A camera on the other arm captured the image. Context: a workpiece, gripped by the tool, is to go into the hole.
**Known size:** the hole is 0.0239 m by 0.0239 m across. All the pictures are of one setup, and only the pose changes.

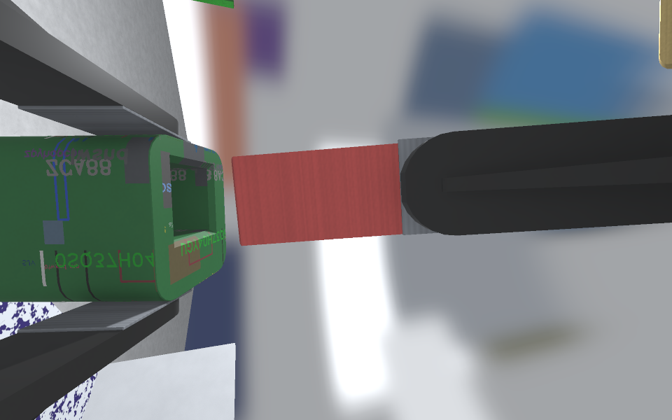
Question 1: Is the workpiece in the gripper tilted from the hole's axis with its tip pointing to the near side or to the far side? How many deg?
1° to the far side
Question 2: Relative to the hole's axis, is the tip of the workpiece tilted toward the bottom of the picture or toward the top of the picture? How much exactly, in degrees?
4° down
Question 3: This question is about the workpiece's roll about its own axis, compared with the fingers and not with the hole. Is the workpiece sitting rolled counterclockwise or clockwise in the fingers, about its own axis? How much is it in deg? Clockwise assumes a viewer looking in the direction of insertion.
0°
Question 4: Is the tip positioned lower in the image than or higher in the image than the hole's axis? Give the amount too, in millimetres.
0.2 mm lower
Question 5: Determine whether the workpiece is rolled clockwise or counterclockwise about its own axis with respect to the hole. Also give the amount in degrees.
0°
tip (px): (249, 200)
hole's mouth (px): (196, 200)

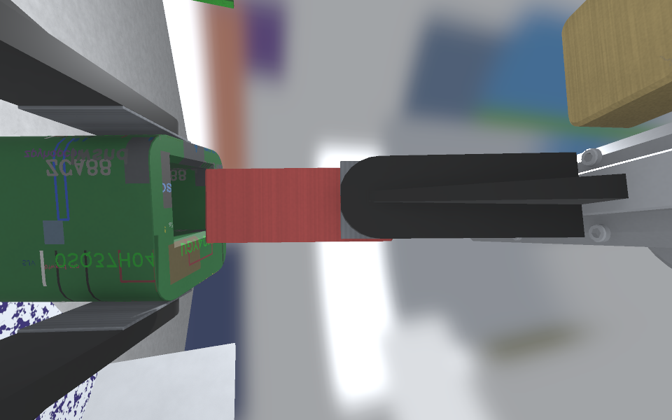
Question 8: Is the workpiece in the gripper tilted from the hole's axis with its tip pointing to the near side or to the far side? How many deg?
1° to the near side
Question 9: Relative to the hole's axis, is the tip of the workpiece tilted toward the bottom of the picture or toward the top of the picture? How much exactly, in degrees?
0°
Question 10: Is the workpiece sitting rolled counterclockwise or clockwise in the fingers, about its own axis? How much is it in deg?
5° counterclockwise
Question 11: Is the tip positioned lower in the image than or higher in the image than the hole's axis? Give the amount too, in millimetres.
2.3 mm lower
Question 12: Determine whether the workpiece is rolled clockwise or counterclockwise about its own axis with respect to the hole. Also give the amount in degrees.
4° clockwise
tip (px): (220, 206)
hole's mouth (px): (196, 200)

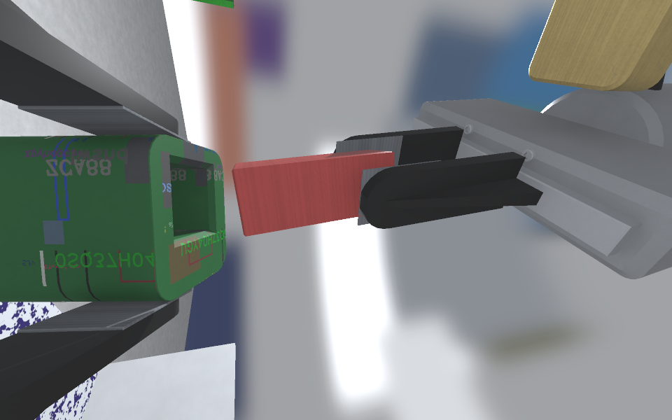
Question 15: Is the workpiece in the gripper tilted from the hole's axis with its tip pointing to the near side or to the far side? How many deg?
17° to the near side
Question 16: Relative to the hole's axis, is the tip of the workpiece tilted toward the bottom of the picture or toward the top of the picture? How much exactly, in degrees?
8° down
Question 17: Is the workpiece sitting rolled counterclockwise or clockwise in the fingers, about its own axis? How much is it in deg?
19° clockwise
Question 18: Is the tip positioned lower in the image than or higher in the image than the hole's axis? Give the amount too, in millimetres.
0.9 mm higher
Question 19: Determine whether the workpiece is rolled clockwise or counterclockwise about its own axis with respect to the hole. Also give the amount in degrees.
12° counterclockwise
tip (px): (238, 197)
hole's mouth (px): (196, 200)

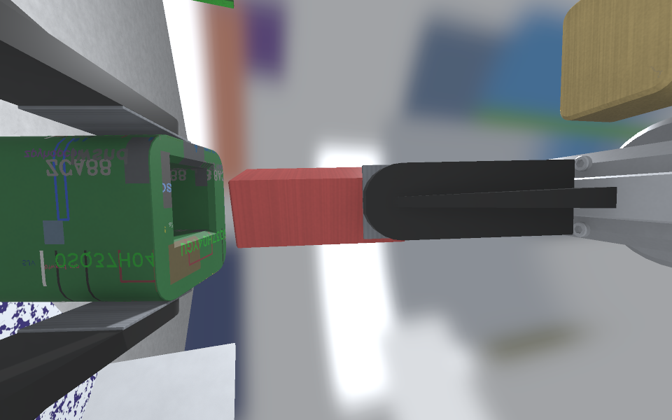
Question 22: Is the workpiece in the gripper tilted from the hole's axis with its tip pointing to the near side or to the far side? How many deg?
5° to the near side
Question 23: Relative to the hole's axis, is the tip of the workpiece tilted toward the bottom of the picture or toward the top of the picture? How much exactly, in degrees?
1° down
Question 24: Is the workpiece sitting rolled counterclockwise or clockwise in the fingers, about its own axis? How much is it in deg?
14° counterclockwise
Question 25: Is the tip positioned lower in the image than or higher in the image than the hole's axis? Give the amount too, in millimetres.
2.0 mm lower
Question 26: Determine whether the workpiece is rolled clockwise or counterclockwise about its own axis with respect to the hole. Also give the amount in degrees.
14° counterclockwise
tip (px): (241, 205)
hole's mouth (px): (196, 200)

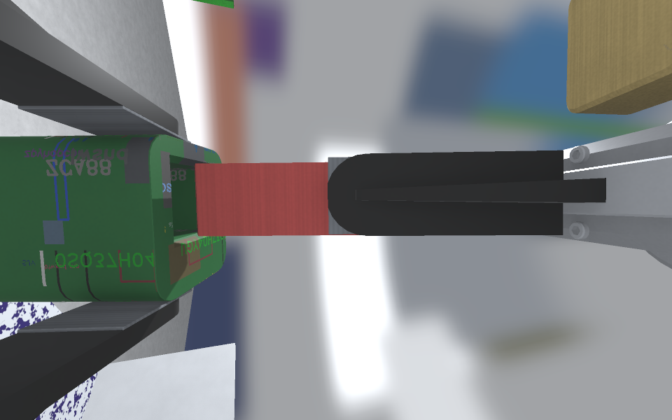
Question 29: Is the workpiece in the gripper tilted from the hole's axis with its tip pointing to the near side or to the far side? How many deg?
0°
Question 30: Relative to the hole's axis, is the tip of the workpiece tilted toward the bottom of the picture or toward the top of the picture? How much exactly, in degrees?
0°
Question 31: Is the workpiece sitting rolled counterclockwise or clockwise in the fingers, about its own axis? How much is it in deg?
3° counterclockwise
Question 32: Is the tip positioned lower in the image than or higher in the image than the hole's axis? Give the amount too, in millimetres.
0.3 mm higher
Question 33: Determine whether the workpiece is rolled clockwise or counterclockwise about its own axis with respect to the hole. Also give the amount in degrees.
0°
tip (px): (212, 199)
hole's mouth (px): (196, 200)

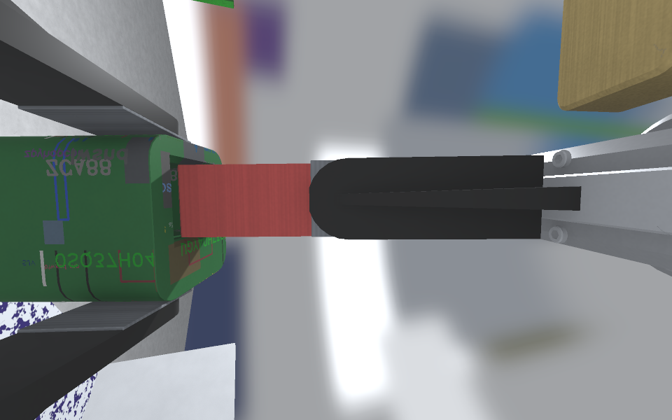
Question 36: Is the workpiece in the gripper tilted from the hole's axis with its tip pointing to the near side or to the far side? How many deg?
0°
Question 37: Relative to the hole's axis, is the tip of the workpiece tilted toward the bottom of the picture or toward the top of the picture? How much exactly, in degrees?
0°
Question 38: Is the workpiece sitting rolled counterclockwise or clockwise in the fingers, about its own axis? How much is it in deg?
0°
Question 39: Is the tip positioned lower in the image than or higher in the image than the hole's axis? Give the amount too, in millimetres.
0.0 mm
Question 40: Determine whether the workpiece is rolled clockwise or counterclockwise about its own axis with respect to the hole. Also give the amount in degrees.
0°
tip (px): (197, 200)
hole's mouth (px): (196, 200)
